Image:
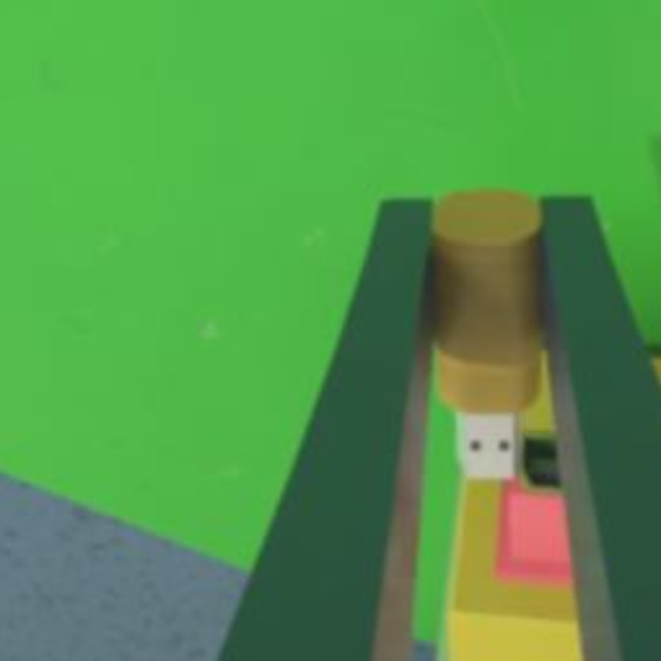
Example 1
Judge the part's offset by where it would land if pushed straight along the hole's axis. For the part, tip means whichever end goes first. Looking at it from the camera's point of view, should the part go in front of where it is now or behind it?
behind

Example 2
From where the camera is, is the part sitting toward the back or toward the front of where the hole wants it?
front

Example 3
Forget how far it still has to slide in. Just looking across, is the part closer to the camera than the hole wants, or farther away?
closer

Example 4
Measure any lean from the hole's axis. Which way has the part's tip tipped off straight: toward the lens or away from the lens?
Toward the lens, by 3.2°.

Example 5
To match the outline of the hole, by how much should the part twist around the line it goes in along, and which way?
Clockwise, 5.5°.

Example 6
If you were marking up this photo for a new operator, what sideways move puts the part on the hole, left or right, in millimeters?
Right, 8.2 mm

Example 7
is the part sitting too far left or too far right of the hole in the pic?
too far left
